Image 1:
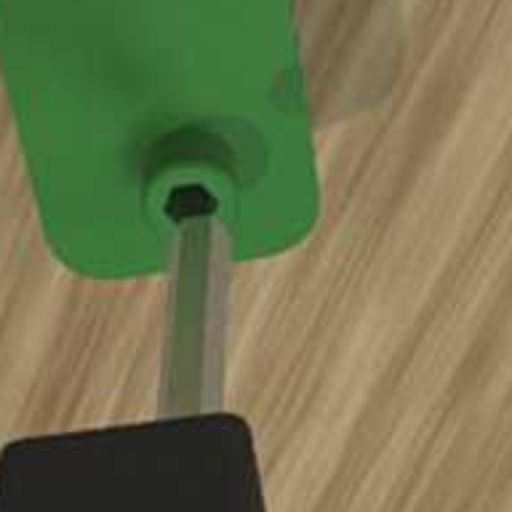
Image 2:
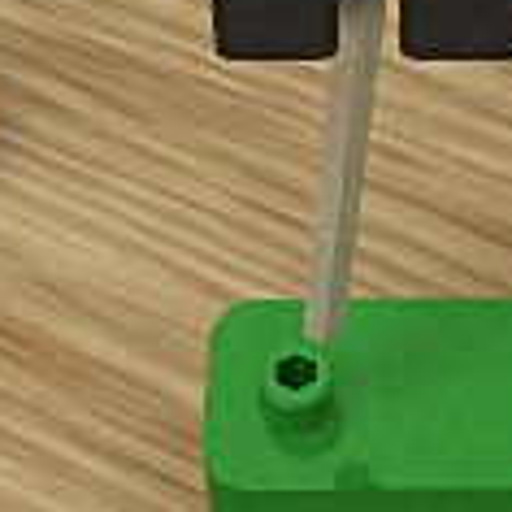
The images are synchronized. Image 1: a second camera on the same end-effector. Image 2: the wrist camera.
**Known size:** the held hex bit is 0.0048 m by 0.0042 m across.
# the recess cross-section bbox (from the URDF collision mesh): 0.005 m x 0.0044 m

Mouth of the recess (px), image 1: (190, 205)
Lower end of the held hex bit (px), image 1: (201, 237)
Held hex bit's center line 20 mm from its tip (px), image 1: (192, 372)
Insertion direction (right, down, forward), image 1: [0.01, -0.60, 0.80]
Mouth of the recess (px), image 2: (296, 372)
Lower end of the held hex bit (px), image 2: (323, 328)
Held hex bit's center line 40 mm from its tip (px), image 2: (355, 52)
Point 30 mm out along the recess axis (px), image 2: (287, 196)
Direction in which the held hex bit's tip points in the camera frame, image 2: [-0.09, 0.76, 0.64]
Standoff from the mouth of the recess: 9.9 mm
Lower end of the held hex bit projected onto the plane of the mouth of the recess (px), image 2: (325, 381)
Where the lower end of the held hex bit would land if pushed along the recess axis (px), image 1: (199, 172)

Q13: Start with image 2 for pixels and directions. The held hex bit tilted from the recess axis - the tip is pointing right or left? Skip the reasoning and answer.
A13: Left

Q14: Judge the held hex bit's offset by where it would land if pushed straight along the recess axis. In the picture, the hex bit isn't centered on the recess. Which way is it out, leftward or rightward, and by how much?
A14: Rightward, 3.1 mm

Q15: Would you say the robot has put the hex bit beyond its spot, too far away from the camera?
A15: No

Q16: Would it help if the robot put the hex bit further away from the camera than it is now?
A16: Yes

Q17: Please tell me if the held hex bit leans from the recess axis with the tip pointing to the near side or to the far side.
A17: Near side

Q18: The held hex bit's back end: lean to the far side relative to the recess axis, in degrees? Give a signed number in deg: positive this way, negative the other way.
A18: 2
